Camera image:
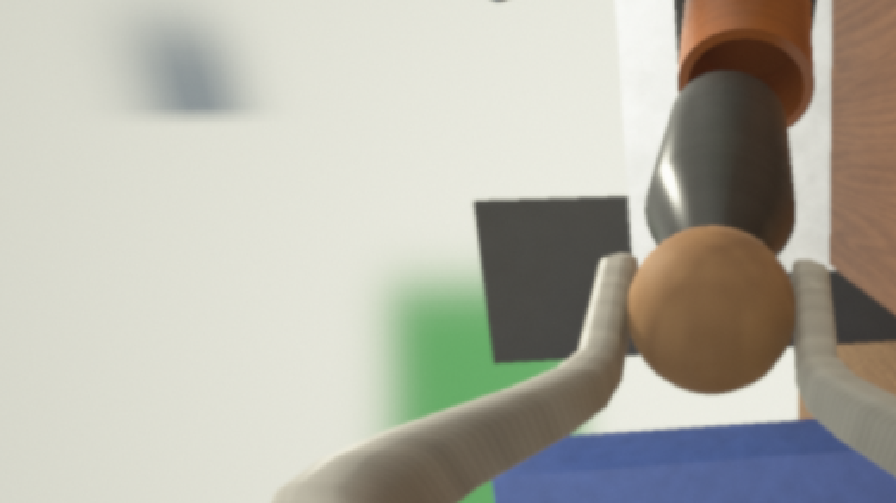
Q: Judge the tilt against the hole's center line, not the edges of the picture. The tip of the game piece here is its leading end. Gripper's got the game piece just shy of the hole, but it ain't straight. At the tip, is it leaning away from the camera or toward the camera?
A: Away
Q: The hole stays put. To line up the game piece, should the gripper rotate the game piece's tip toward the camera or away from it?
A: Rotate the tip 21° toward the camera.
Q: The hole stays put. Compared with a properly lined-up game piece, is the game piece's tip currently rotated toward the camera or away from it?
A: The tip is rotated 21° away from the camera.
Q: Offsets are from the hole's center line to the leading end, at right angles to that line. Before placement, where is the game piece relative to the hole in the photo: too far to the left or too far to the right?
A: It's too far to the left.
